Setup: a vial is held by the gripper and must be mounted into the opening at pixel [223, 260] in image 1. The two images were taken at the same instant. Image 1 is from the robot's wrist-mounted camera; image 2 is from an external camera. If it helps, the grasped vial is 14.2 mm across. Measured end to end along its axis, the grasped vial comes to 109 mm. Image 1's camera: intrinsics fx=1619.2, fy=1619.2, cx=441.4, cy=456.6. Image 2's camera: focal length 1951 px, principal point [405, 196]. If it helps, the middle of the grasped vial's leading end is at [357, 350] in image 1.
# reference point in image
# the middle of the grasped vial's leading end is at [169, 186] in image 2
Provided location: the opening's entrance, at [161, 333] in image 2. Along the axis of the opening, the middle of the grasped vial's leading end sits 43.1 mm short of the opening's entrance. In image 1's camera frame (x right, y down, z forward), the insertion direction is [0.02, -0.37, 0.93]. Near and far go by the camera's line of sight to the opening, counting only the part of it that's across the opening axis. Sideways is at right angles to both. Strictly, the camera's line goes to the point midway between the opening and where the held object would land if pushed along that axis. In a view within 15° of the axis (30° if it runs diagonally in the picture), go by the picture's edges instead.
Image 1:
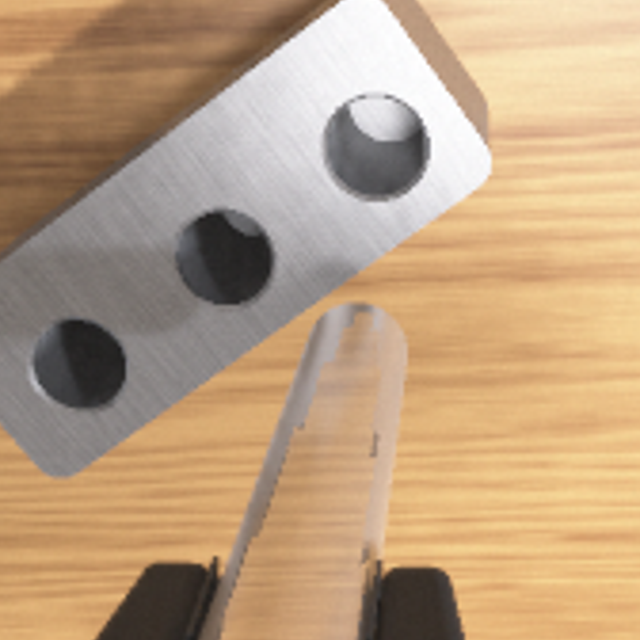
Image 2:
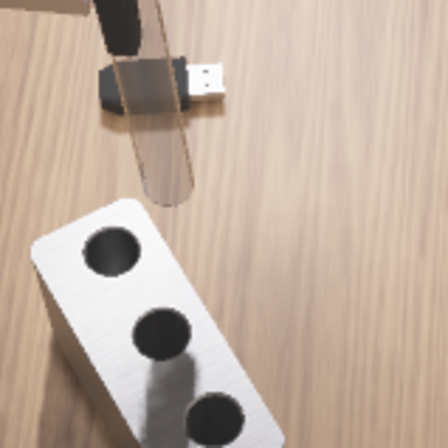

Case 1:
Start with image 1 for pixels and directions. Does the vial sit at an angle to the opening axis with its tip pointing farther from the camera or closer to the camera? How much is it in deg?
2 degrees farther
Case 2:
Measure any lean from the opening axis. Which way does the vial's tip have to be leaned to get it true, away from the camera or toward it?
Toward
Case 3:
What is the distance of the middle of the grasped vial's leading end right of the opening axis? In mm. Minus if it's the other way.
23.7
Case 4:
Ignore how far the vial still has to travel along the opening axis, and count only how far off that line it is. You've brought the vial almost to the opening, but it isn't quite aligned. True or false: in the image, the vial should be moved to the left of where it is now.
True
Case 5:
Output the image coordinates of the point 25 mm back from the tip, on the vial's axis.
[344, 403]
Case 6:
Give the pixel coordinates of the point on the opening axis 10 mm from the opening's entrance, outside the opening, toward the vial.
[214, 276]
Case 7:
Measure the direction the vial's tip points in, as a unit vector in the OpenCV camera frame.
[0.02, -0.33, 0.94]
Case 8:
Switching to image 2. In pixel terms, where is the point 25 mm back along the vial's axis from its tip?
[158, 139]
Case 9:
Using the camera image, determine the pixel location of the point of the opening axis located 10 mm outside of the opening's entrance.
[159, 318]
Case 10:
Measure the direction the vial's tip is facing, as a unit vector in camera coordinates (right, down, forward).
[0.00, 0.50, 0.87]
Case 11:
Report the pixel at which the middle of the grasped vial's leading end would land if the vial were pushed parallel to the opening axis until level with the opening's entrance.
[179, 258]
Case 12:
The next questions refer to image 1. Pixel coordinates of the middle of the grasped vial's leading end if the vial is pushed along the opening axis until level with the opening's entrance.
[374, 270]
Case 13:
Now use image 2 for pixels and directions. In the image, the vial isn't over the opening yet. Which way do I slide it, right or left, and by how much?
Left, 8.5 mm
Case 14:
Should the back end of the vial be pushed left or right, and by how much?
Right, 2°
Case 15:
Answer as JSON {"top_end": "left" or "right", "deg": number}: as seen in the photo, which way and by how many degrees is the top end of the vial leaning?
{"top_end": "left", "deg": 2}
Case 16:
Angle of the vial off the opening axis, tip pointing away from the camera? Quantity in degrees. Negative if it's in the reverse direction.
-1
